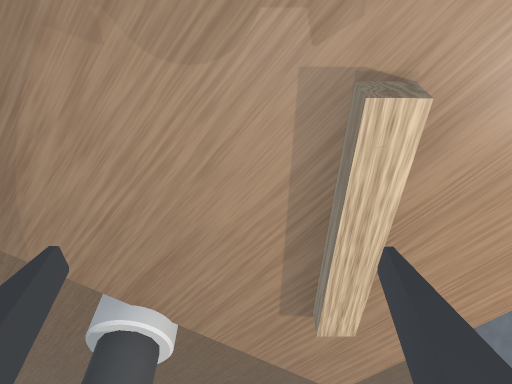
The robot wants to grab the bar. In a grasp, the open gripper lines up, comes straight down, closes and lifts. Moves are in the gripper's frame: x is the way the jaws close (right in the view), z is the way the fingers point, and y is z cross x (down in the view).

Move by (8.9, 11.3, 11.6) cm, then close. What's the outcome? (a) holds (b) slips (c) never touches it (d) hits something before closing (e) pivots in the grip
a
